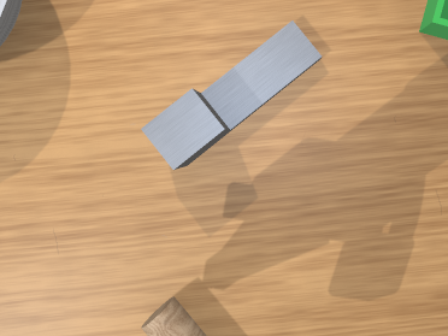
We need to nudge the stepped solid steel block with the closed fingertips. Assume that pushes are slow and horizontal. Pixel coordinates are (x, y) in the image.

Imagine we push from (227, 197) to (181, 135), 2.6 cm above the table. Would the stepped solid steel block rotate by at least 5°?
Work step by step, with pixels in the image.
In the image, it goes mostly up.
The center of mass is at (215, 110).
The push's line passes left of the center of mass.
Pushing up, left of the center of mass, turns it clockwise.
Answer: Yes.
